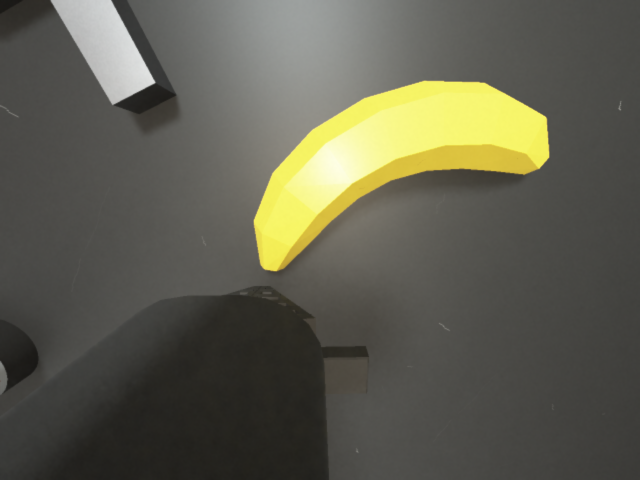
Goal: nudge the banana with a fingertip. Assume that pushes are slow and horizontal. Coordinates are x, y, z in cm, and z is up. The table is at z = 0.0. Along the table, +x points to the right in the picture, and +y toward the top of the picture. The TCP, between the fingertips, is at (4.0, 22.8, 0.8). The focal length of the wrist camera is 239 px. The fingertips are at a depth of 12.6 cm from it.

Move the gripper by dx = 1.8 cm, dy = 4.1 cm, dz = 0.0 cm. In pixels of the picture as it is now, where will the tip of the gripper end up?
(293, 220)

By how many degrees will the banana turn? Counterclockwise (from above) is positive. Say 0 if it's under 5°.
-14
